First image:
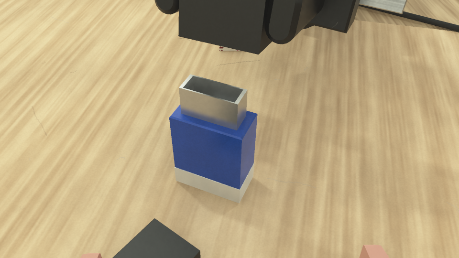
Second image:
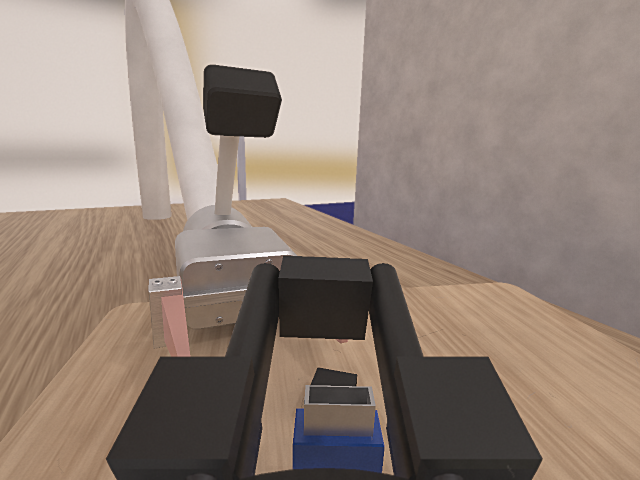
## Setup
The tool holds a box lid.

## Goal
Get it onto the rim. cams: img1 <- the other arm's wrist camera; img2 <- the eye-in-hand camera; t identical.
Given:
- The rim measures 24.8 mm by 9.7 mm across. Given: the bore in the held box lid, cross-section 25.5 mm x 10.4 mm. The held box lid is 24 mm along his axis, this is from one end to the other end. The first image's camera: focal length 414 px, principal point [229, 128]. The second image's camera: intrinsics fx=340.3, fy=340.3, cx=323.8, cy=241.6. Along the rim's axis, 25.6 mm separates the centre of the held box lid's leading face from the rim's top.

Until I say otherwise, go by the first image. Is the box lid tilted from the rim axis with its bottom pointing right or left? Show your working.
Bottom at [225, 39]
10 mm back along its center line: [227, 9]
If it were straight, that would be at [225, 12]
The difference has a component of 2.2 px right
At about 3.13 px/mm, that's 2.2 / 3.13 = 0.7 mm
Its tail end leans asin(0.7 / 10) = 4° that way, so its bottom points left
=> Left
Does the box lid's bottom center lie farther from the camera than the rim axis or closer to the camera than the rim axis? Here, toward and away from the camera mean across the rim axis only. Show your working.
The first image: bottom at [225, 39], rim at [213, 88]
The second image: bottom at [322, 325], rim at [339, 395]
Let g be the gap along the axis, d the offset away from the first image's camera, and s the offset to the right in the first image
s ≈ 4.6 mm
In the first image it looks 16.2 mm out along the axis: 0.79 g + 0.61 d - 0.01 s = 16.2
In the second image it looks 21.7 mm out along the axis: 0.76 g - 0.56 d - 0.32 s = 21.7
Solving: g = 25.6 mm, d = -6.6 mm
=> Closer
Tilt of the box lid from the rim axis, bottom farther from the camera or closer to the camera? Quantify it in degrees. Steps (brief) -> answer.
If it were straight, the box lid would be seen about 59° from end-on
It's seen about 70° from end-on
Its tail end leans 70 - 59 = 11° farther from the camera, so its bottom points closer to the camera
=> Closer, 11°
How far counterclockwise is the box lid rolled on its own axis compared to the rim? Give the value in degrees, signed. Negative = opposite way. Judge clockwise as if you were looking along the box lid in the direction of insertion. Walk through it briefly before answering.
Across its bottom, its midline runs from [187, 31] to [265, 48]
Matched to the rim, that would run from [187, 31] to [265, 48]
So it's rolled about 0°
=> 0
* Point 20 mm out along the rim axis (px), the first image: [212, 43]
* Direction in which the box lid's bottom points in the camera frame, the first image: [-0.08, 0.85, 0.53]
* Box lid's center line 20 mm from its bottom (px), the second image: [325, 278]
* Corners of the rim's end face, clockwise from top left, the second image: [305, 385], [371, 386], [375, 406], [304, 404]
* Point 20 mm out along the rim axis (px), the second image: [341, 346]
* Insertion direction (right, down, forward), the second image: [-0.03, 0.96, 0.28]
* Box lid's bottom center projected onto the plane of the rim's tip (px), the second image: [320, 387]
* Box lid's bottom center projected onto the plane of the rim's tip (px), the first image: [225, 99]
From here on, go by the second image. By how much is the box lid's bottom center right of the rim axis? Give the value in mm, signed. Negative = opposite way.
-7.1
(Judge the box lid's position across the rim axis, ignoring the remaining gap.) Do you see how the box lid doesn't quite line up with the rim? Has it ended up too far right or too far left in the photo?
It's ended up too far left.
